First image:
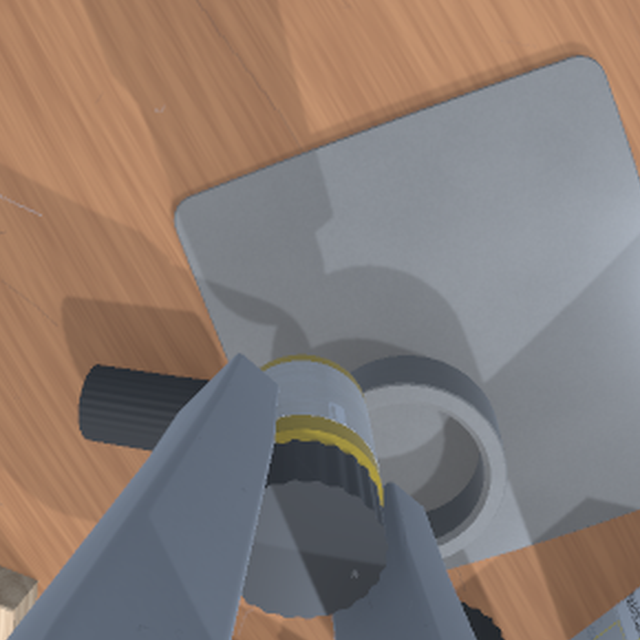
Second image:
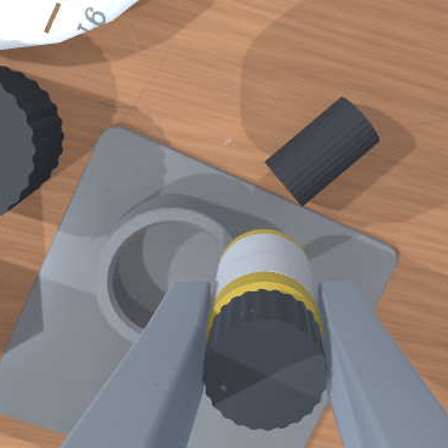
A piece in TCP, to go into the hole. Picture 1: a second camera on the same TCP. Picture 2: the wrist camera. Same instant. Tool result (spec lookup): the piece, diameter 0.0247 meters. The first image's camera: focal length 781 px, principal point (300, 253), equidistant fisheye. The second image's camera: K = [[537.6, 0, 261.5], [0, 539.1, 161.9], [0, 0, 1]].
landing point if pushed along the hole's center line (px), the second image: (262, 266)
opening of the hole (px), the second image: (172, 281)
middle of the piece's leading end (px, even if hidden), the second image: (264, 269)

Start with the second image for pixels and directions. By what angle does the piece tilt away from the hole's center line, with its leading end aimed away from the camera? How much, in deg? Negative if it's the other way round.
-3

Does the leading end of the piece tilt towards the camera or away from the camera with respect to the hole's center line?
towards
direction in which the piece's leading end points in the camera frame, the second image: [0.00, -0.22, 0.97]

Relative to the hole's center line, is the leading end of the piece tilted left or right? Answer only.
right

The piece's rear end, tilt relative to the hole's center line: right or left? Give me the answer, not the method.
left
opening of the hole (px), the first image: (404, 480)
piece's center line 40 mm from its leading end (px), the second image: (264, 353)
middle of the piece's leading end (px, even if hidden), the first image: (301, 411)
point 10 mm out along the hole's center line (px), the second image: (170, 296)
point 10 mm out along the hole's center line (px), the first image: (403, 503)
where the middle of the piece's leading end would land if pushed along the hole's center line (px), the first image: (303, 406)

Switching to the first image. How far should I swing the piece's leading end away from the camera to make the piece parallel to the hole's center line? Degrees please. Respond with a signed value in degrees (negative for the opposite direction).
1

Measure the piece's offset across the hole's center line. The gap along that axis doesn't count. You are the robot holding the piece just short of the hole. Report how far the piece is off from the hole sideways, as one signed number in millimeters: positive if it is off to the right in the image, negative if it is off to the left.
-22.3 mm

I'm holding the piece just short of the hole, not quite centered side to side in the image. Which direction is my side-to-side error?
Leftward.
